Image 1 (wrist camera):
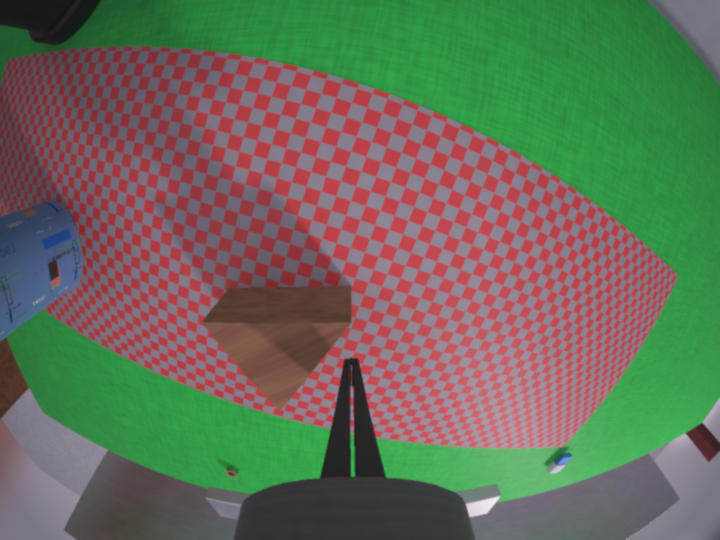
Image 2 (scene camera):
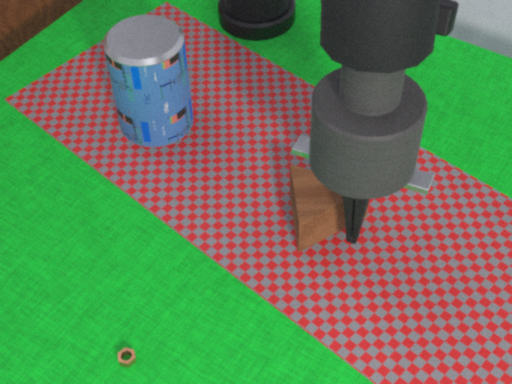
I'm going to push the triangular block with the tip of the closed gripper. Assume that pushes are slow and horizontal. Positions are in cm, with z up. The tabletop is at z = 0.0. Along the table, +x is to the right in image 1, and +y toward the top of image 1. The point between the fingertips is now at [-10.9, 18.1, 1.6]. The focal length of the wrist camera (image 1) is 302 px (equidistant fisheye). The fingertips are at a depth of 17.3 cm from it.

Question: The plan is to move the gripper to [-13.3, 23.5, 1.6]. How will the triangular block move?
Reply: It slides, and turns counterclockwise by about 40° (seen from above).

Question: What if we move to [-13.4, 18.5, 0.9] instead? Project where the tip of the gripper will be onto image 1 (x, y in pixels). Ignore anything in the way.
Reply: [310, 350]

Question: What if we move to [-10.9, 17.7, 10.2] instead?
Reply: [352, 498]
